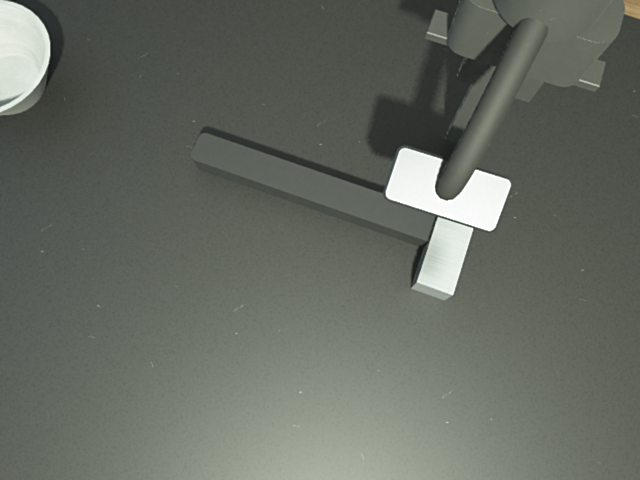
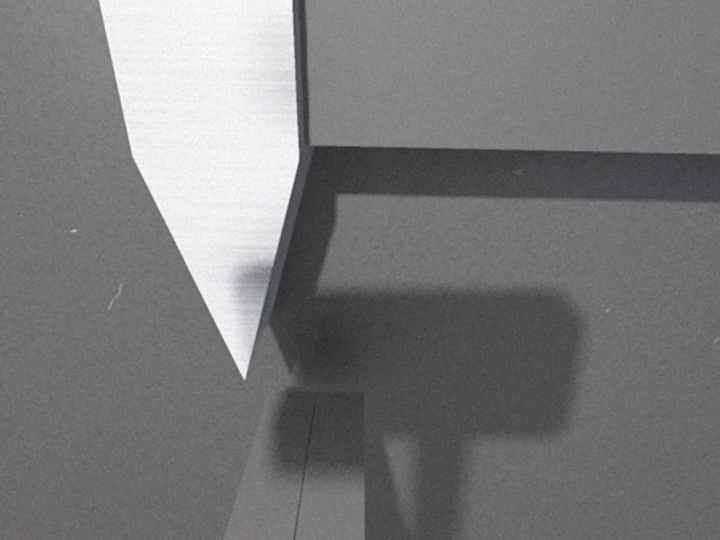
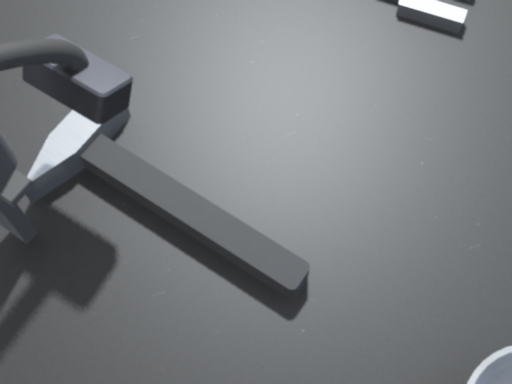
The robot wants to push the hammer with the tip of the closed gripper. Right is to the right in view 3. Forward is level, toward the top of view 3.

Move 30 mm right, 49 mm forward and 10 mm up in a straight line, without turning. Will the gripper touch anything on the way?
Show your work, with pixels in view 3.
Path of the gripper's tip: (20, 230) to (69, 160)
Height above the table: 9 mm to 19 mm
After 16 mm, a finger hits the hammer at (26, 195).
Answer: Yes.
